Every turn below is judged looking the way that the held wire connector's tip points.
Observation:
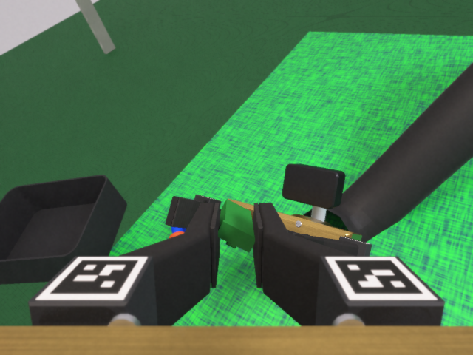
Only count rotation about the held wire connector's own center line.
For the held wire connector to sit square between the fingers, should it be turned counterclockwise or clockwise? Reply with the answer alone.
counterclockwise
